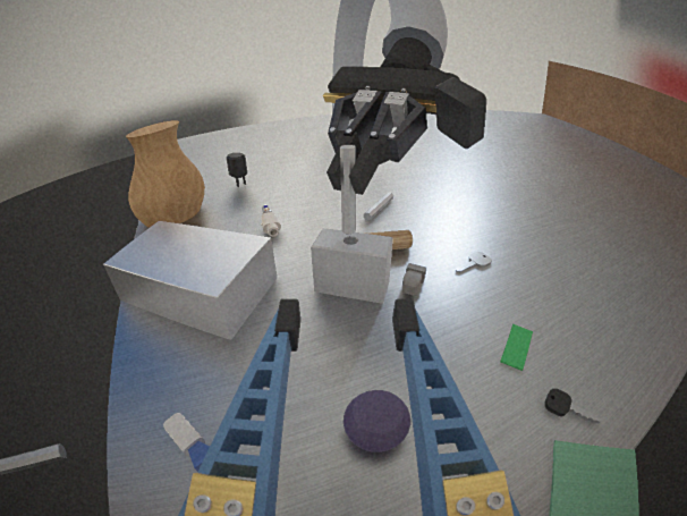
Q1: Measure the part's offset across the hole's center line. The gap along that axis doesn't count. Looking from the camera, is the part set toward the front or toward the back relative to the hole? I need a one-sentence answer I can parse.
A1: It is set toward the back.

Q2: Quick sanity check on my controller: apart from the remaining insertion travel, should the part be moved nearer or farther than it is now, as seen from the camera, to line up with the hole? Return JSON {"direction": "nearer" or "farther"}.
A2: {"direction": "nearer"}

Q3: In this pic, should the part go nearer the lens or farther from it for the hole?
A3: Nearer

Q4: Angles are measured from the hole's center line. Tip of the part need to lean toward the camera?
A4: No

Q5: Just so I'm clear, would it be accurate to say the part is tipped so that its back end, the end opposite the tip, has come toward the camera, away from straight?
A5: No

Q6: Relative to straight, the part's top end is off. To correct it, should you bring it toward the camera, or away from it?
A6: toward

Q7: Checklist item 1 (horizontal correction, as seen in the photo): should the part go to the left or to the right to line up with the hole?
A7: Right

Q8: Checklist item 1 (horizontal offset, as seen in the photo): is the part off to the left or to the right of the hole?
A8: Left
